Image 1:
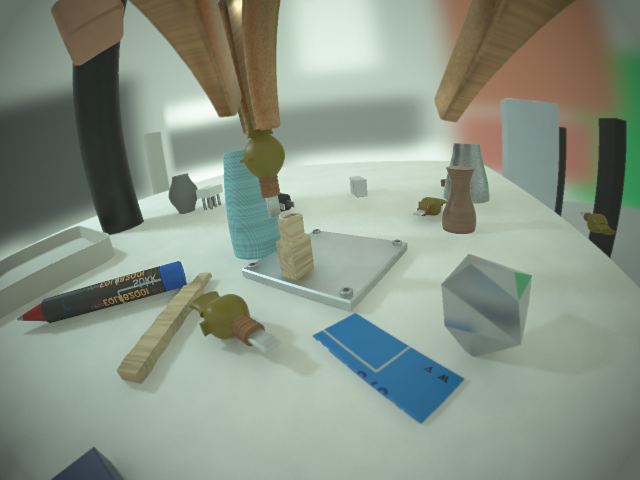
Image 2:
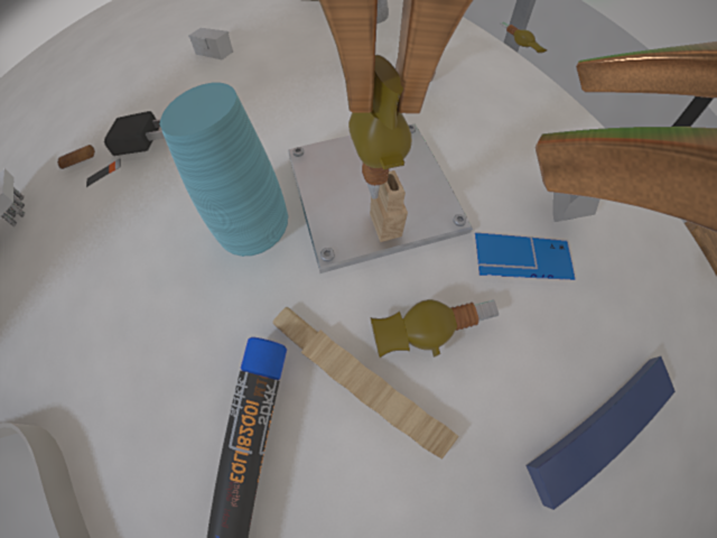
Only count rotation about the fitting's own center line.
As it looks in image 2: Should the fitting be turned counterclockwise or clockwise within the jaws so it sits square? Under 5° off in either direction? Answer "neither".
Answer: clockwise
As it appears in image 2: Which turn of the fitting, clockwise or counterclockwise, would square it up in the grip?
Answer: clockwise
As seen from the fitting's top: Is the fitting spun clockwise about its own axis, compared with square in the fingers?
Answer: no
